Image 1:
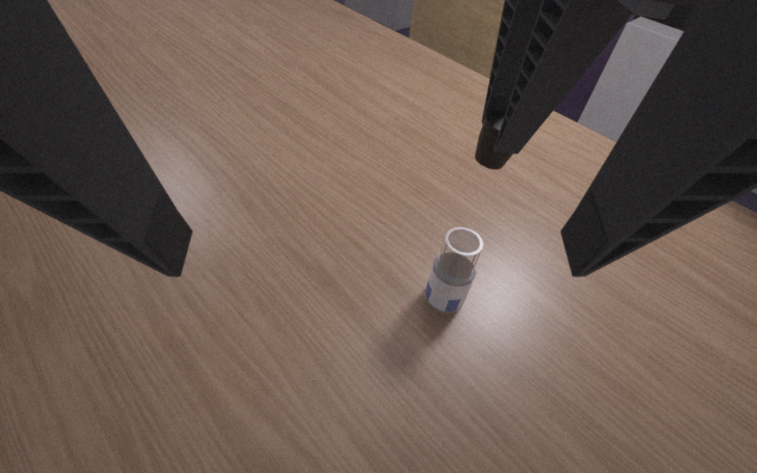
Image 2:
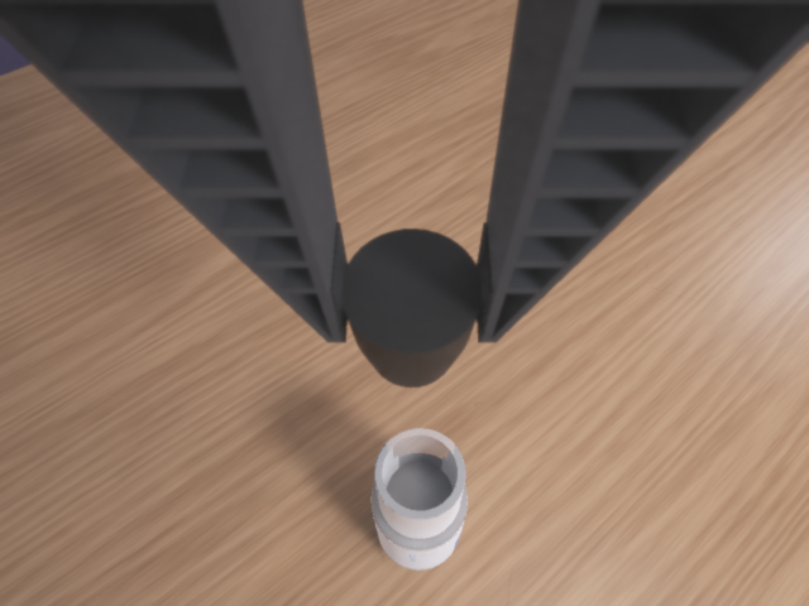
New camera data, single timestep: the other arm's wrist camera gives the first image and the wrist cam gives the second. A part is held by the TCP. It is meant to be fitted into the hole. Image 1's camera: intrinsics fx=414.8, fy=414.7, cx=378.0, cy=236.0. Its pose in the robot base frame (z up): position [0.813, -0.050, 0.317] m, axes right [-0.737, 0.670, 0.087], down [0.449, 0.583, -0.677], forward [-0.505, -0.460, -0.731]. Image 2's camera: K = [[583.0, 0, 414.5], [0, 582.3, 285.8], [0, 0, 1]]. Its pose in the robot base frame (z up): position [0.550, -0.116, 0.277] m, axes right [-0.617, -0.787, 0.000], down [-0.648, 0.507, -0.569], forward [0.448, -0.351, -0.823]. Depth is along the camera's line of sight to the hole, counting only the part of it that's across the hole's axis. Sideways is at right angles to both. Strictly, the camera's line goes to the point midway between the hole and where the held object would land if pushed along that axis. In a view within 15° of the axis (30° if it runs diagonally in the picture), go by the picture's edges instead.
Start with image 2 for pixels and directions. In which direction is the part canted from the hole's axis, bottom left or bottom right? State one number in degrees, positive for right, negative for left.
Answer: 0
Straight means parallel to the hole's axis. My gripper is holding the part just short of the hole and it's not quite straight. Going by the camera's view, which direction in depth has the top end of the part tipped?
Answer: Toward the camera
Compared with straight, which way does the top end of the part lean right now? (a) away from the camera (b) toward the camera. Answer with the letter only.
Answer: b
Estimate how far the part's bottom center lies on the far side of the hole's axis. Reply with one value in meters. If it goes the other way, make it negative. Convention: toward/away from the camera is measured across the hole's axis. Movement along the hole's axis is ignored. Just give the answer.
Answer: 0.0036
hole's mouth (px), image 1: [464, 240]
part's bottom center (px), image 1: [489, 160]
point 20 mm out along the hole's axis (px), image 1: [470, 223]
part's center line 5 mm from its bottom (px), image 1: [492, 153]
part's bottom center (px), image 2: [412, 346]
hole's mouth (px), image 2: [420, 471]
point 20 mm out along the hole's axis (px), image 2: [420, 451]
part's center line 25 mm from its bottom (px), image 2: [412, 295]
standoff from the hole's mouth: 0.0812 m
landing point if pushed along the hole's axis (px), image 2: [413, 460]
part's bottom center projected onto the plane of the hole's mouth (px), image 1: [460, 242]
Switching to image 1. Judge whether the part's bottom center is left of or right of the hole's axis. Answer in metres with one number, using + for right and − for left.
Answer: -0.0022
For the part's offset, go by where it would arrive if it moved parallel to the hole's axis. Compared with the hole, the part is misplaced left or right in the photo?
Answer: Left
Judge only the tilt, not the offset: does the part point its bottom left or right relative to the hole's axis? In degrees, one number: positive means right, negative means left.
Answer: -5
